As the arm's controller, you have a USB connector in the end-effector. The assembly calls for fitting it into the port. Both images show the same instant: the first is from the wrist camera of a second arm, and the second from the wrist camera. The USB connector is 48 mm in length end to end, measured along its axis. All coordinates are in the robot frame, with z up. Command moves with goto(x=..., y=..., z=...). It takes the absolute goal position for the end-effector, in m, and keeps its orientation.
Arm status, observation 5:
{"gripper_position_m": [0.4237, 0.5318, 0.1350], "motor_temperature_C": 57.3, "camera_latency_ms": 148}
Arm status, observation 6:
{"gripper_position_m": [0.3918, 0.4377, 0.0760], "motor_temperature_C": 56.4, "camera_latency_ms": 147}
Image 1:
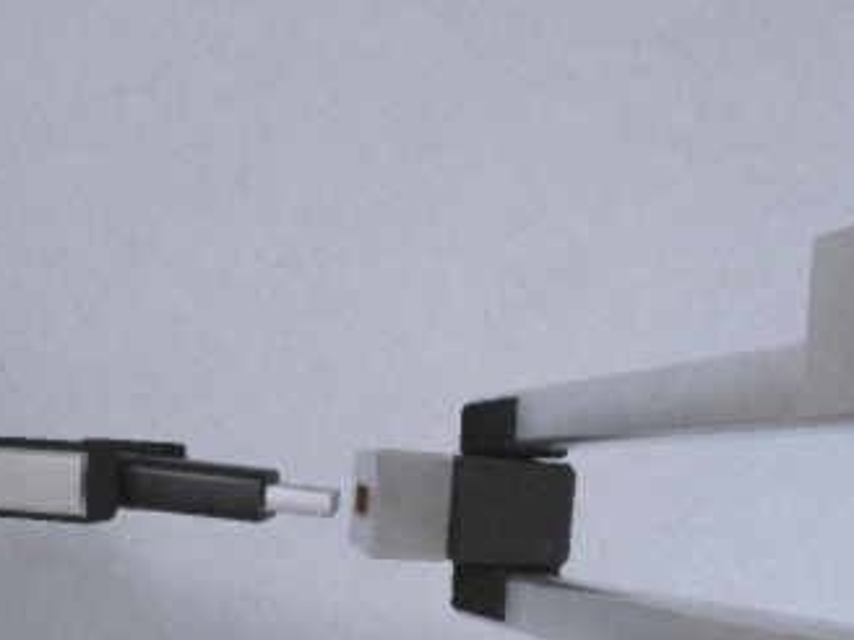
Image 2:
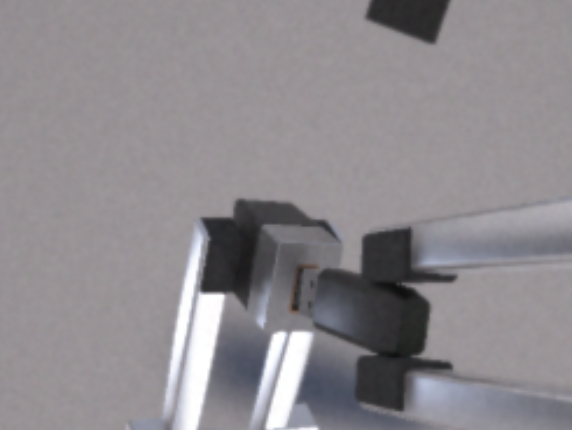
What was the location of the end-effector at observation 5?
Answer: [0.4237, 0.5318, 0.1350]
